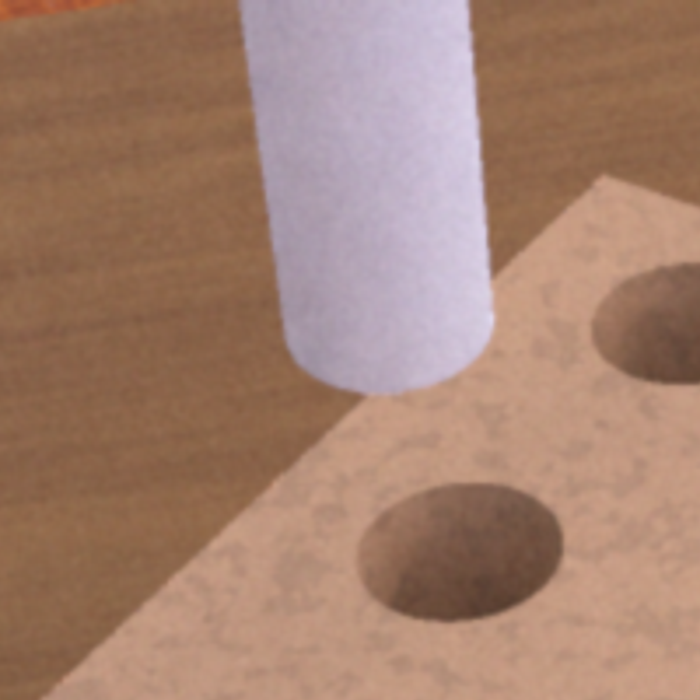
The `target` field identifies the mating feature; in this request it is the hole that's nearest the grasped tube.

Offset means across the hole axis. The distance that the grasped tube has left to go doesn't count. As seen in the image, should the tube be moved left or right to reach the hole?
Right

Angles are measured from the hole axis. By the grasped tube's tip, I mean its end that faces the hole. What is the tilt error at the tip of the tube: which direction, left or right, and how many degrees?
Left, 2°

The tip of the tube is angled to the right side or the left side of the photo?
It is angled to the left side.

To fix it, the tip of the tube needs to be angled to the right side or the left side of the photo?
It needs to be angled to the right side.

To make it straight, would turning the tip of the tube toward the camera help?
Yes

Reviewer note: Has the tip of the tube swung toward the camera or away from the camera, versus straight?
The tip has swung 2° away from the camera.
